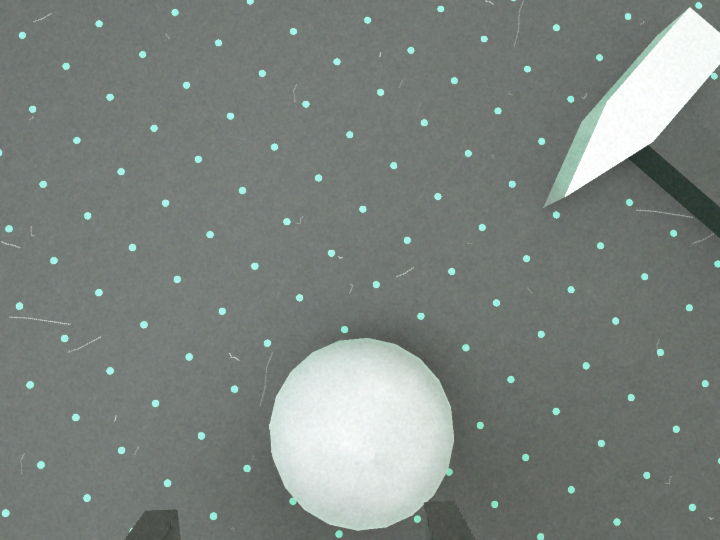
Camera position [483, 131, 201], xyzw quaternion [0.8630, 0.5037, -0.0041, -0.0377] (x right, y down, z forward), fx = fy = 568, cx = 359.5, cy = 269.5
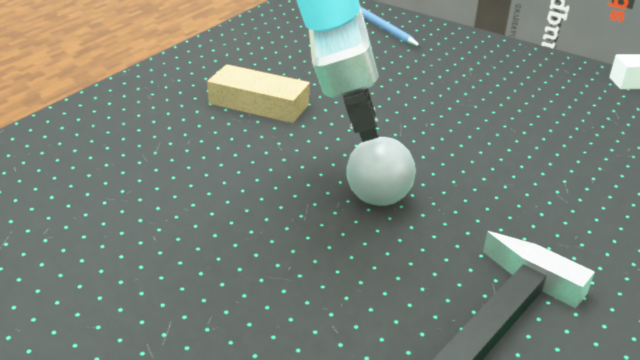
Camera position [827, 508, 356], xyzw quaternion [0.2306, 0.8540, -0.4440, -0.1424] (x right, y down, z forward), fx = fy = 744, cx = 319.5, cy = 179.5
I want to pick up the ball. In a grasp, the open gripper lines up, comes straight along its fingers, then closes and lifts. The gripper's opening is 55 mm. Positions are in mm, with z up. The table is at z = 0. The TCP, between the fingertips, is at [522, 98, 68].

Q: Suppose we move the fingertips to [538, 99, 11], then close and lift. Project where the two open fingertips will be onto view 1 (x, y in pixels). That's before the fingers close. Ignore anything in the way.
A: [256, 507] and [425, 502]

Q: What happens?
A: A finger catches its edge, and pushes it aside.
